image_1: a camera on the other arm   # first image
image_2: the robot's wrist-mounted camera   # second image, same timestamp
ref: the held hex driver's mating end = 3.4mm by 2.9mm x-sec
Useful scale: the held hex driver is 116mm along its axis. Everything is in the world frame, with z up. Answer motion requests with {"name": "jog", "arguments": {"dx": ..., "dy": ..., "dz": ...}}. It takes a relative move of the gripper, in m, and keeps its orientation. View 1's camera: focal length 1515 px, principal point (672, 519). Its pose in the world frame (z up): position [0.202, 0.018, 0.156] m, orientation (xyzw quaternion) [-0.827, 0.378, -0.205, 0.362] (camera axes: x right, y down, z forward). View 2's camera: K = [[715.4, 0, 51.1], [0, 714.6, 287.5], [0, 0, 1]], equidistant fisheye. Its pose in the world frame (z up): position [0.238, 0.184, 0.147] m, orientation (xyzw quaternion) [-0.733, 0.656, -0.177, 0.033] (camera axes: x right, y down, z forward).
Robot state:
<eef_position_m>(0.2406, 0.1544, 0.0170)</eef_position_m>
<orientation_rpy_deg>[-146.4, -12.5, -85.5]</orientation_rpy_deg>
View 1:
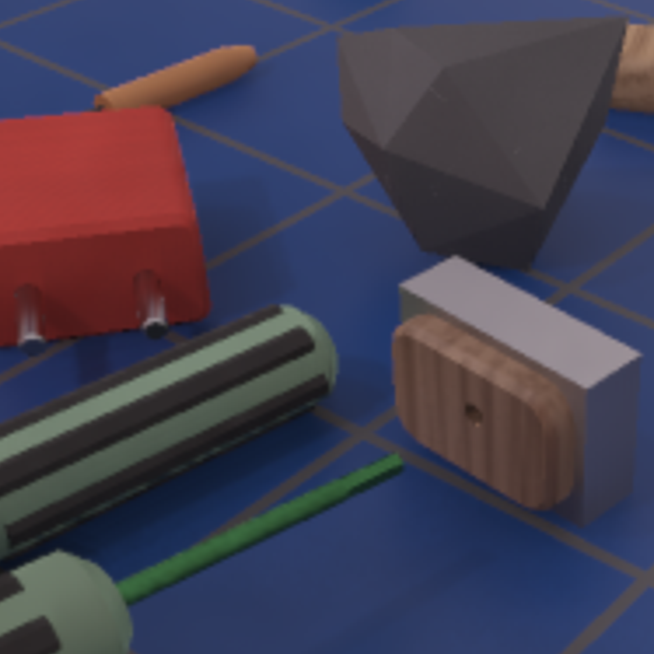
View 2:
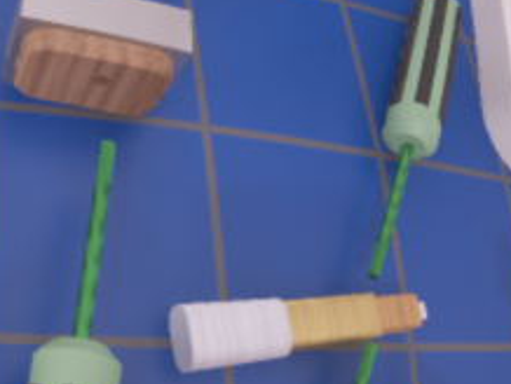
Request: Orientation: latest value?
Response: [-146.4, -12.5, -85.5]
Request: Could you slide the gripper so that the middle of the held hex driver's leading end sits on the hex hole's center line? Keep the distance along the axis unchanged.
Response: {"name": "jog", "arguments": {"dx": 0.0000, "dy": 0.0018, "dz": -0.0018}}
